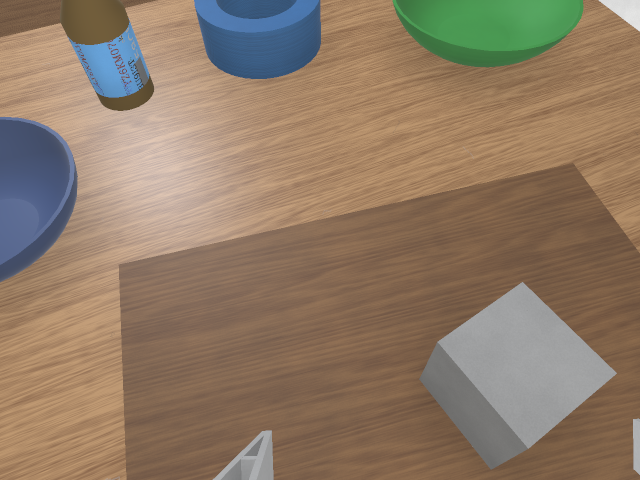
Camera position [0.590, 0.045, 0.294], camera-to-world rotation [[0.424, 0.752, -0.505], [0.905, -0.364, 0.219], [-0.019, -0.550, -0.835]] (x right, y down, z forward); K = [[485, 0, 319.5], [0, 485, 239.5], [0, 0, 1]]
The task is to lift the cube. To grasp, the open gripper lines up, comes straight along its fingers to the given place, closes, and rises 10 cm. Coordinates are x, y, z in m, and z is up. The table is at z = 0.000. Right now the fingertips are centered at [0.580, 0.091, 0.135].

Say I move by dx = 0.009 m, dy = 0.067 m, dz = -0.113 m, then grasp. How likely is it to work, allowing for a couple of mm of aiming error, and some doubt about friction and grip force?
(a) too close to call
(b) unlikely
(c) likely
b
